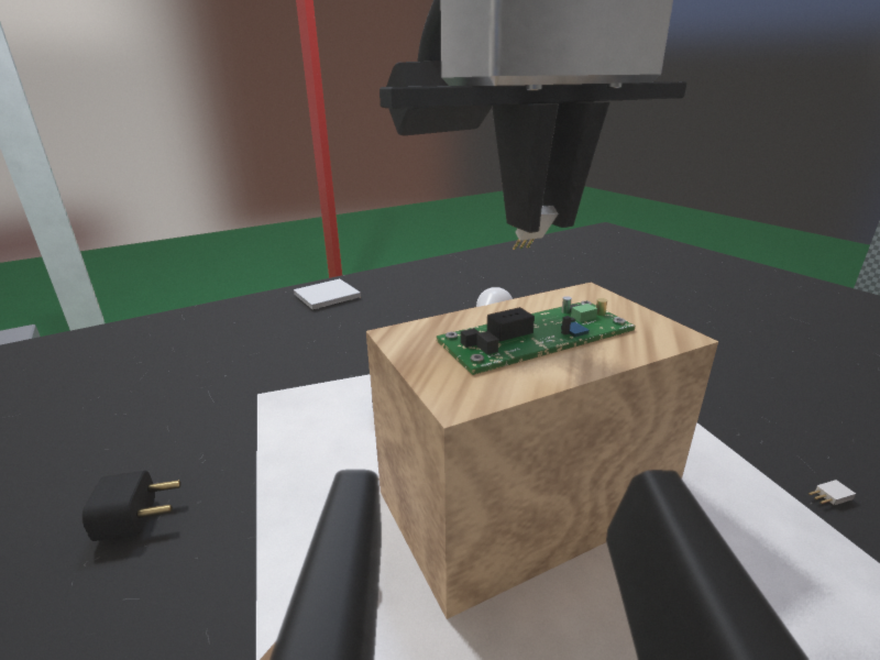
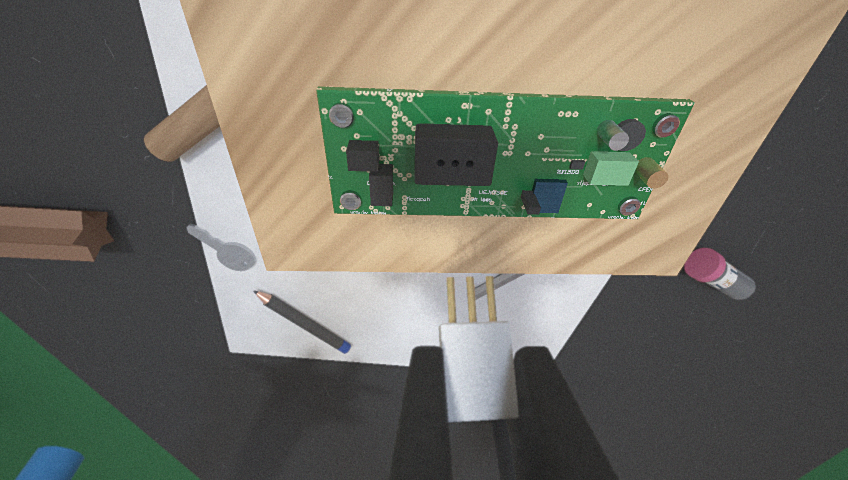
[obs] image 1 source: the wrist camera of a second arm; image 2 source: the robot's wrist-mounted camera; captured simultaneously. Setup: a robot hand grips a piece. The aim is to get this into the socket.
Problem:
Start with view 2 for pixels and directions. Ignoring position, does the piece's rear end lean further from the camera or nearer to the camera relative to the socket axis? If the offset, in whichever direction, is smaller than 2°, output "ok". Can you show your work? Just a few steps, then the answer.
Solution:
If it were straight, the piece would be seen about 45° from end-on
It's seen about 80° from end-on
Its rear end leans 80 - 45 = 35° further from the camera, so its tip points nearer to the camera
Final answer: further
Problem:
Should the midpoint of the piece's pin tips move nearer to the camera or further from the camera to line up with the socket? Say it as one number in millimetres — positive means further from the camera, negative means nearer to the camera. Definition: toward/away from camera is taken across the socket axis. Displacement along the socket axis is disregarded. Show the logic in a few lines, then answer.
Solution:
View 2: tip at (469, 277), socket at (455, 163)
View 1: tip at (520, 247), socket at (510, 315)
Let g be the gap along the axis, d the offset away from view 2's camera, and s the offset to the right in view 2
s ≈ -0.8 mm
In view 2 it looks 19.8 mm out along the axis: 0.47 g + 0.88 d + 0.01 s = 19.8
In view 1 it looks 29.2 mm out along the axis: 0.91 g - 0.28 d + 0.31 s = 29.2
Solving: g = 33.7 mm, d = 4.5 mm
Final answer: -4.5
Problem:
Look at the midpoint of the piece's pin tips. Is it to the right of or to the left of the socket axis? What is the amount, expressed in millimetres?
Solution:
left, 0.8 mm
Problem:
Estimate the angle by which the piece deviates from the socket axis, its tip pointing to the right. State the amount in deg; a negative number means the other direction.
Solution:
5
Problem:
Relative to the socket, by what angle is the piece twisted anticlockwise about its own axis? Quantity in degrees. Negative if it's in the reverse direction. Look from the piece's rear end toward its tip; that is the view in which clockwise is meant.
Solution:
0
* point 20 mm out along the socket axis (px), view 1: (513, 274)
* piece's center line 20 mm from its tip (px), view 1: (541, 215)
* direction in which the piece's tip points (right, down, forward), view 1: [-0.28, 0.52, 0.81]
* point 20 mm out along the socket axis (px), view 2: (463, 211)
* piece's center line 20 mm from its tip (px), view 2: (478, 398)
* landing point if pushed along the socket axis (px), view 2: (454, 180)
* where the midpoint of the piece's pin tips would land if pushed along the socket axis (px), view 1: (516, 318)
